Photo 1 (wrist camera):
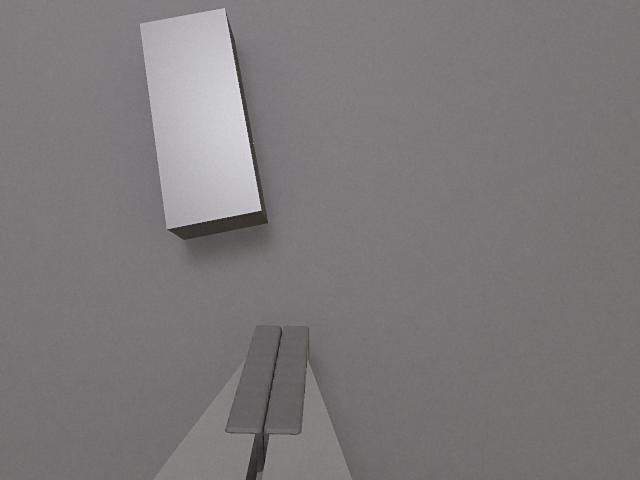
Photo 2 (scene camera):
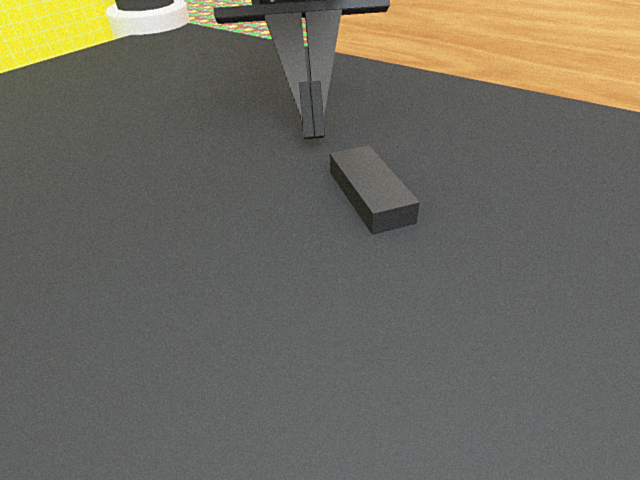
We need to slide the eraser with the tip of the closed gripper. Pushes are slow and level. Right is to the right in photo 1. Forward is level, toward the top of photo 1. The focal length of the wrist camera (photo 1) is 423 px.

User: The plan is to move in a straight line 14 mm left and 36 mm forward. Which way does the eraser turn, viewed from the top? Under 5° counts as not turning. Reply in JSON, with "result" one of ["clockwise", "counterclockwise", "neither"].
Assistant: {"result": "neither"}

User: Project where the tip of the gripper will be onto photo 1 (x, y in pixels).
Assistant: (231, 199)

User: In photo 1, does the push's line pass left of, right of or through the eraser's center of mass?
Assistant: Through it

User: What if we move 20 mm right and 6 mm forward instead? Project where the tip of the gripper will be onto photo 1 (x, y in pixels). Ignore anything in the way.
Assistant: (366, 318)

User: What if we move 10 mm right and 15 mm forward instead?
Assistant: (324, 277)
